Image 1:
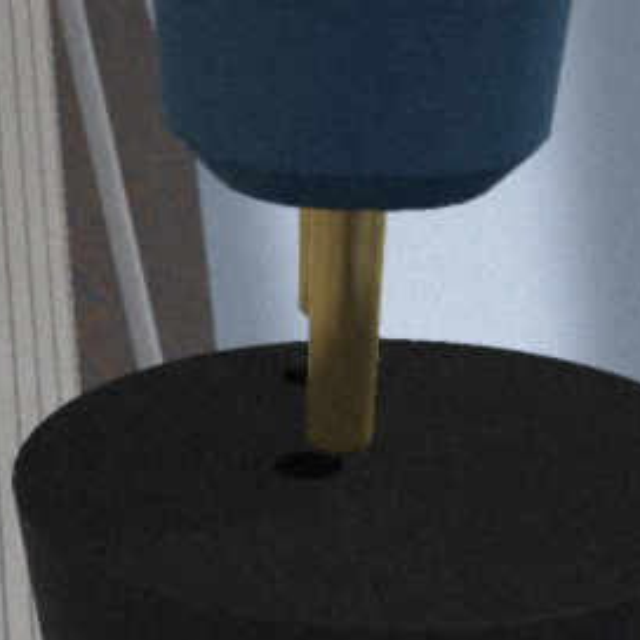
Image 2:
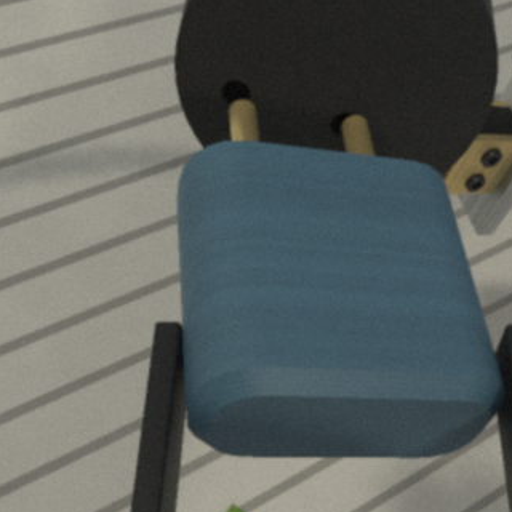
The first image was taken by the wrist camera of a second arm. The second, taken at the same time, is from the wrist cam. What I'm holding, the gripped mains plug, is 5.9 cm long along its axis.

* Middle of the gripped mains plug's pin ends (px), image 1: (332, 372)
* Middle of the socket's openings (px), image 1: (309, 416)
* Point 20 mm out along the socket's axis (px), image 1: (306, 97)
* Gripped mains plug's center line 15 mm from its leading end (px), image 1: (340, 136)
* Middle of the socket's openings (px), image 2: (291, 109)
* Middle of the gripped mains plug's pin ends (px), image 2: (299, 117)
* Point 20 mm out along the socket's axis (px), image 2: (283, 194)
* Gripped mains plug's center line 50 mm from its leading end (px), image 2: (342, 371)
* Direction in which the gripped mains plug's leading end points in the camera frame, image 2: [-0.12, -0.87, 0.47]
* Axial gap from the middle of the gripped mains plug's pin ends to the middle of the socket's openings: 4 mm
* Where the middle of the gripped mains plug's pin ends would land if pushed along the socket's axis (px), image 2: (300, 103)
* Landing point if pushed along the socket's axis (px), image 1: (331, 422)
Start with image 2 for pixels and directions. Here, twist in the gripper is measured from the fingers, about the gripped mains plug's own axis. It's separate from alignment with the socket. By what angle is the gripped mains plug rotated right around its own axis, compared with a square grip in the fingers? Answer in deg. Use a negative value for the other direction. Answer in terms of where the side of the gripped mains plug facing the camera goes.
14
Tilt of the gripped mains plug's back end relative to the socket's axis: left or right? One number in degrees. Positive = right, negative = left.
10
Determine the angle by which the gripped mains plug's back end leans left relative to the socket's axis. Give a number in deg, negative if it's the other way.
-10
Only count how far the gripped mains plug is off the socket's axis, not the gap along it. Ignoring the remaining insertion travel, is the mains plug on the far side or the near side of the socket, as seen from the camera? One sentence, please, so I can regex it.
It is on the near side.
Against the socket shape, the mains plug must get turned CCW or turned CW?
CW
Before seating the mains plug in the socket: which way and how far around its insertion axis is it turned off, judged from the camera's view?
counterclockwise 3°
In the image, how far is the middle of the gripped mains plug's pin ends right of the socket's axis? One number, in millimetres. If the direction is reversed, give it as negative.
1
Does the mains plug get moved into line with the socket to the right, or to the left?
left
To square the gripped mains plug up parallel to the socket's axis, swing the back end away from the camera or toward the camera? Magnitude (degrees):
0°
